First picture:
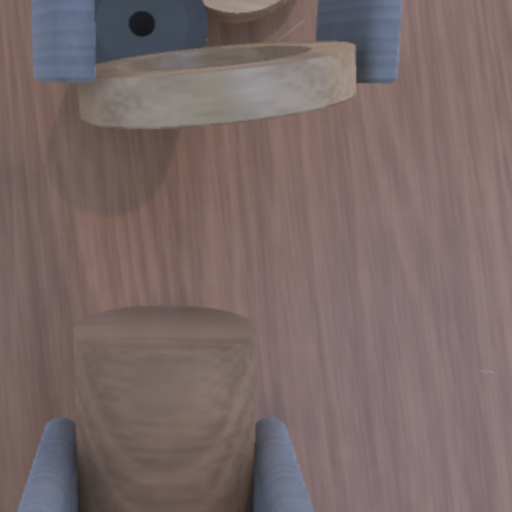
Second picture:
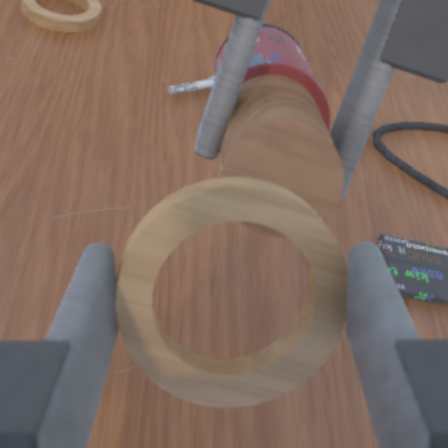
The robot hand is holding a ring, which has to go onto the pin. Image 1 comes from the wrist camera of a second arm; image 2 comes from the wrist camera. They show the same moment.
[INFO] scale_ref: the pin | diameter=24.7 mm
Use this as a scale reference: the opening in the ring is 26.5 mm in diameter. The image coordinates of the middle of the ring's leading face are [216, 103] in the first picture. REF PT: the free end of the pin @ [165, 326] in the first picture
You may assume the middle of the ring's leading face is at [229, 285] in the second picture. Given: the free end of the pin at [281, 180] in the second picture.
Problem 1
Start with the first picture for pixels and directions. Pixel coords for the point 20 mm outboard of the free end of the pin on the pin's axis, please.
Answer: [165, 177]
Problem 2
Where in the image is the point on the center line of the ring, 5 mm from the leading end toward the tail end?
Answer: [213, 66]
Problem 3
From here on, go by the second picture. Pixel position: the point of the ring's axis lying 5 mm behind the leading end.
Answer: [233, 297]
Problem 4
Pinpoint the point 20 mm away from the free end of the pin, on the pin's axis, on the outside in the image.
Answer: [289, 217]
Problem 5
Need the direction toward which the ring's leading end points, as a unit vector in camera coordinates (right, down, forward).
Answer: [-0.11, -0.21, 0.97]
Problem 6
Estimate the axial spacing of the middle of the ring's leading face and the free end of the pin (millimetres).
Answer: 29.0
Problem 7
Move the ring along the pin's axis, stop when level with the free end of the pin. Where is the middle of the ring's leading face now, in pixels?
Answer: [229, 220]
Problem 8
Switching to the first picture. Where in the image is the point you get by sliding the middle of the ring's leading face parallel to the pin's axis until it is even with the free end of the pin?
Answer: [213, 306]
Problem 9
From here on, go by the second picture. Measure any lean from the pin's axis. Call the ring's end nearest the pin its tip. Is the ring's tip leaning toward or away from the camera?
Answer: It's leaning away from the camera.
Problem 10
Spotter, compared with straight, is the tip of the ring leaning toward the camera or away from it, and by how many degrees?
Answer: Away from the camera, 4°
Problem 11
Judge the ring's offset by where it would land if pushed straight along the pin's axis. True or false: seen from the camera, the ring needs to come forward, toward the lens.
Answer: True
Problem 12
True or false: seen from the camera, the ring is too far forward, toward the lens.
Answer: False
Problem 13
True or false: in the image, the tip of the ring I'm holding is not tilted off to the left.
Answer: False
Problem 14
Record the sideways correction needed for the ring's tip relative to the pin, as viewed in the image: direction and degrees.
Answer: Right, 8°
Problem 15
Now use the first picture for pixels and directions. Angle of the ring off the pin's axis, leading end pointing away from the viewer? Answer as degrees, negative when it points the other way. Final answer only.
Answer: 7
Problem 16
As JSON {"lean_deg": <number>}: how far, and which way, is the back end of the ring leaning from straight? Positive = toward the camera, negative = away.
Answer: {"lean_deg": 7}
